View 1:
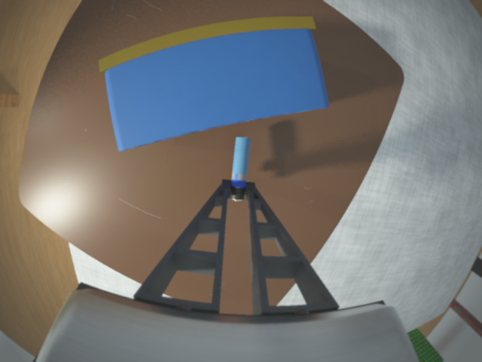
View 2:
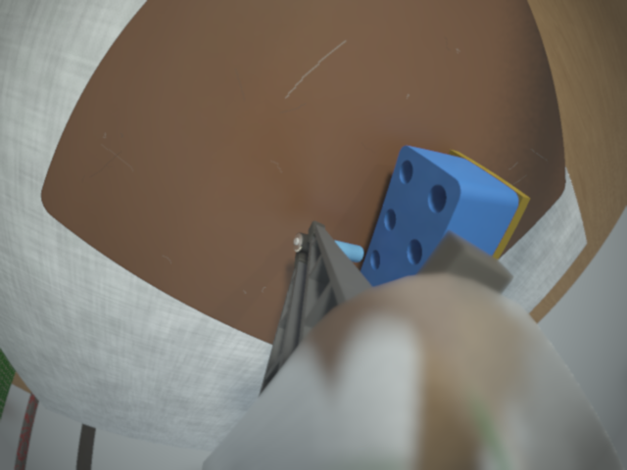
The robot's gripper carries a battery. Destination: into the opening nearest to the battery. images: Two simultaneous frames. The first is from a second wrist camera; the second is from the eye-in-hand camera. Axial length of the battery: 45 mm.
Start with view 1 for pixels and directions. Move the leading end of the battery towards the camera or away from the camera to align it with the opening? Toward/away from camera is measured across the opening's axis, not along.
towards
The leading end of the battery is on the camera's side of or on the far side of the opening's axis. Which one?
far side
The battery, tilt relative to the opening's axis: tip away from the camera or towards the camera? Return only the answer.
away
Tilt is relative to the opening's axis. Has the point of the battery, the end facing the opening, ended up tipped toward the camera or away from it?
Away from it
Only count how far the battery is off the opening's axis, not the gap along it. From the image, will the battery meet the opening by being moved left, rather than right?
No
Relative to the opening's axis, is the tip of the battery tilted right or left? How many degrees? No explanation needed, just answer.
17° right
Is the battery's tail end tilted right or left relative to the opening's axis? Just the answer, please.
left
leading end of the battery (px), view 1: [243, 137]
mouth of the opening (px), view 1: [242, 122]
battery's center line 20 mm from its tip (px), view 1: [240, 165]
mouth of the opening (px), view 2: [375, 259]
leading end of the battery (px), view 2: [358, 254]
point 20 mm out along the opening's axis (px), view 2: [346, 260]
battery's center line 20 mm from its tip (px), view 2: [332, 249]
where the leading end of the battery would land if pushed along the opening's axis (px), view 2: [373, 254]
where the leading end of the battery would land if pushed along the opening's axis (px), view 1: [240, 122]
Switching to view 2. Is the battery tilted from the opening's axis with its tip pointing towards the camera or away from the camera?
away
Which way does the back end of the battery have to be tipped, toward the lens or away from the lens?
Away from the lens
